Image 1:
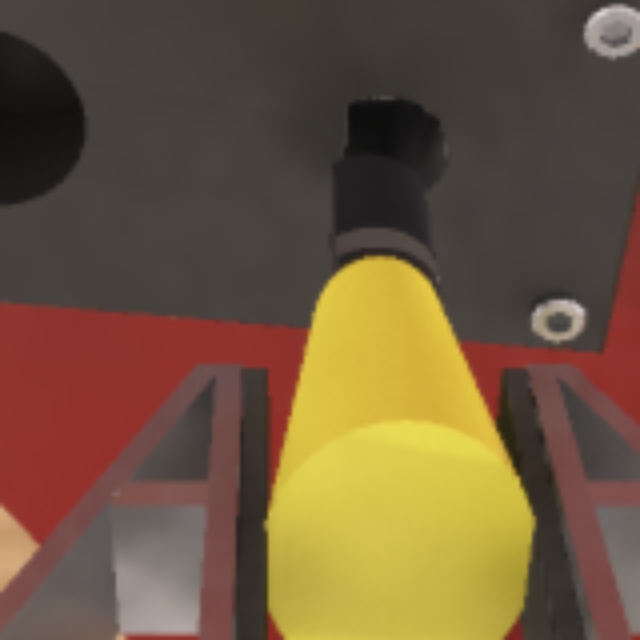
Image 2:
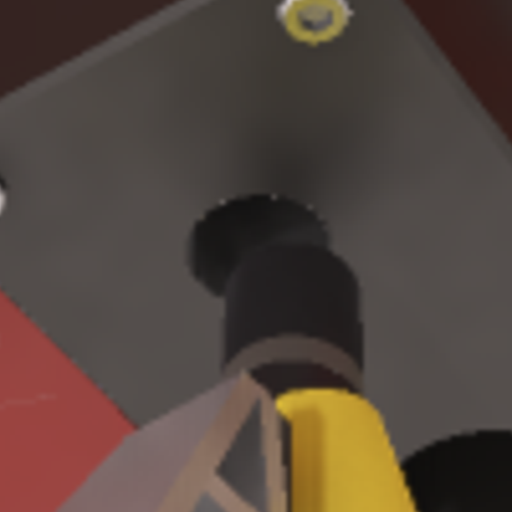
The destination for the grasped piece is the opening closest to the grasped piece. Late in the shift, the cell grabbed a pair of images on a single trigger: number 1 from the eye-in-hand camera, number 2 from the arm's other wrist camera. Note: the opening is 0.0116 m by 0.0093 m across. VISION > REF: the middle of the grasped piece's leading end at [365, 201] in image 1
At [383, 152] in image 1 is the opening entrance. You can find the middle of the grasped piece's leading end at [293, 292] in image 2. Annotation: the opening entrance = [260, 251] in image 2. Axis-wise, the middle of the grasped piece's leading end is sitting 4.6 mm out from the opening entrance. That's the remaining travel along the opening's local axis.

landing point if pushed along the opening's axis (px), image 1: [365, 170]
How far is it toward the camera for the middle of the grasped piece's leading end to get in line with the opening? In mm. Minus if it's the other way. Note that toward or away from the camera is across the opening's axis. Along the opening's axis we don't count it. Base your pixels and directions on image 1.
+2.0
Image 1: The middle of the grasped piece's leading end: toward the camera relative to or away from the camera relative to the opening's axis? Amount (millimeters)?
2.0 mm away
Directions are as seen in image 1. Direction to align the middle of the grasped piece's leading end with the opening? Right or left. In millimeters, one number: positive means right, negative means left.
+1.6
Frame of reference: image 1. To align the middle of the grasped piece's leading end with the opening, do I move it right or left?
right
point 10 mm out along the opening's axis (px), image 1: [384, 222]
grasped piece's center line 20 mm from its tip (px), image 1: [380, 366]
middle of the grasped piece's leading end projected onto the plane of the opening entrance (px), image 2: [292, 251]
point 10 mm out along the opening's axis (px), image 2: [260, 345]
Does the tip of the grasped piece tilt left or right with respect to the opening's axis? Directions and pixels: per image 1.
left
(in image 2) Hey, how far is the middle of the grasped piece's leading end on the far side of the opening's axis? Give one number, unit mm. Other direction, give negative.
0.0
